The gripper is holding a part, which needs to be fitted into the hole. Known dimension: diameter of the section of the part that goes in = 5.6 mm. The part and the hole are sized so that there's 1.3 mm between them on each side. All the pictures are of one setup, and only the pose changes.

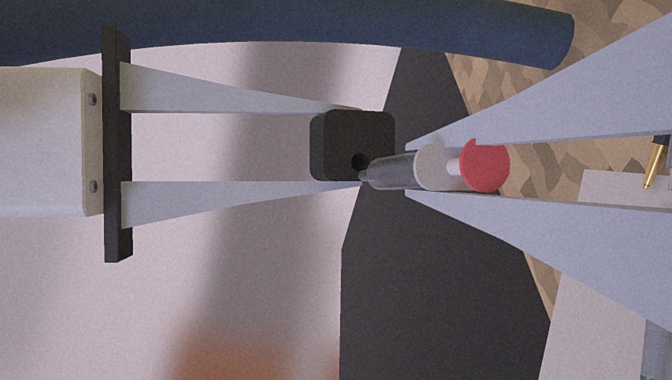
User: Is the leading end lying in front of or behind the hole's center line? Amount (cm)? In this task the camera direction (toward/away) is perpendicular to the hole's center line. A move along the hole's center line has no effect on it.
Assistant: In front, 0.06 cm

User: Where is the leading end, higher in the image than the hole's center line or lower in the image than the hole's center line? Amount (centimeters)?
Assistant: Lower, 0.57 cm

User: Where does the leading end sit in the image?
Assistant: (363, 175)

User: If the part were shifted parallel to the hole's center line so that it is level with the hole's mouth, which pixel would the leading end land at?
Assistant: (359, 175)

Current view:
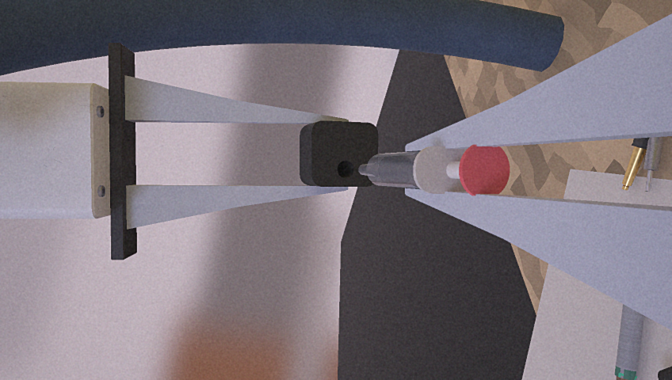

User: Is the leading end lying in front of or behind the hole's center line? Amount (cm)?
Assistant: In front, 0.10 cm

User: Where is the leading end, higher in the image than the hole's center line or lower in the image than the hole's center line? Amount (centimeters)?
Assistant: 0.00 cm

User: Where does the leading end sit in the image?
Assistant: (363, 169)

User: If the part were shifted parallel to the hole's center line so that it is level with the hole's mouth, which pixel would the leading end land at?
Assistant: (343, 169)

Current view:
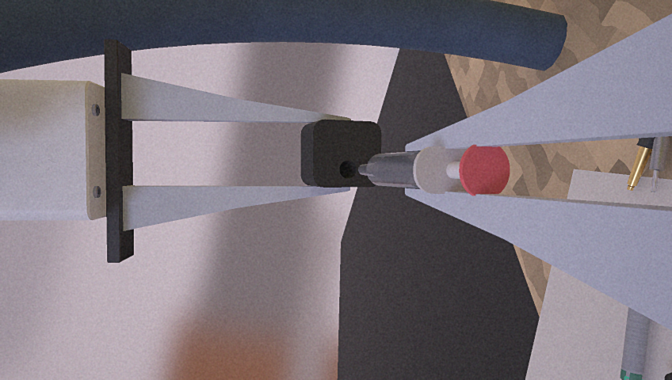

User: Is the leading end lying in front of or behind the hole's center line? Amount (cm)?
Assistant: 0.00 cm

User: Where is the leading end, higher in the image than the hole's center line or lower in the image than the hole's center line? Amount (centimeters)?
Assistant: 0.00 cm

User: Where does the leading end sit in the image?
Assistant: (363, 169)

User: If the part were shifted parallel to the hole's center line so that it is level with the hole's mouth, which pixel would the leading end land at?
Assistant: (347, 169)

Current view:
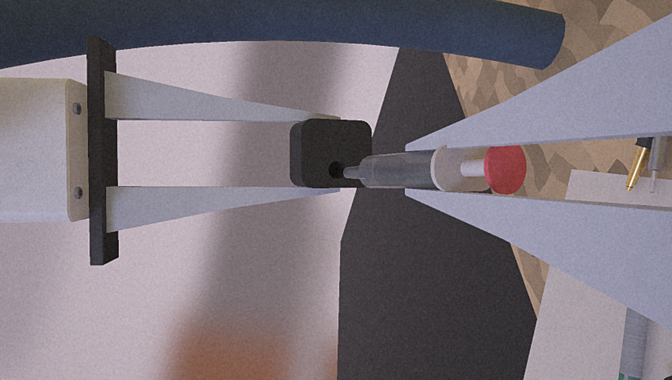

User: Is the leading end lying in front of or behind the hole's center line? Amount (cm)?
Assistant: In front, 0.07 cm

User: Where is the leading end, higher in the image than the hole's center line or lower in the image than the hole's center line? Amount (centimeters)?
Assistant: Lower, 0.12 cm

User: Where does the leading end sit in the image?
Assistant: (347, 172)

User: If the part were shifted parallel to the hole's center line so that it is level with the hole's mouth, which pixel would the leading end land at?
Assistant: (335, 172)

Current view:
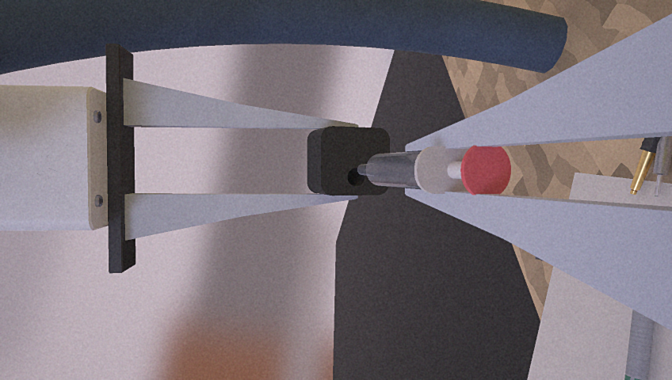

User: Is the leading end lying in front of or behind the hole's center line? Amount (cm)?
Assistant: In front, 0.23 cm

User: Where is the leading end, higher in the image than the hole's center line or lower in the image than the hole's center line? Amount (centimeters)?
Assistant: Higher, 0.33 cm

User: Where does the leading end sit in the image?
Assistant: (362, 169)

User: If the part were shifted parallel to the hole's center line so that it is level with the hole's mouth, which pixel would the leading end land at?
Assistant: (351, 169)

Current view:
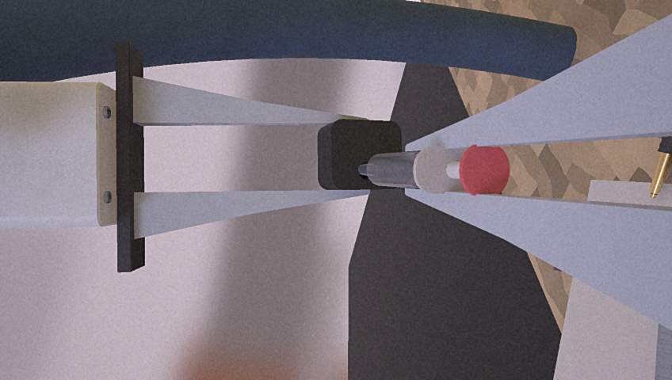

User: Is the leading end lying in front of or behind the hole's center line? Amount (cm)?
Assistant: In front, 0.46 cm

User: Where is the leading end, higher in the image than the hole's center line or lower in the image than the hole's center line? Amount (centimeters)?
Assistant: Higher, 0.08 cm

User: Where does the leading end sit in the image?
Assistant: (363, 169)

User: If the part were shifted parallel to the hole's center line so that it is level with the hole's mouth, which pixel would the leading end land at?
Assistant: (357, 170)
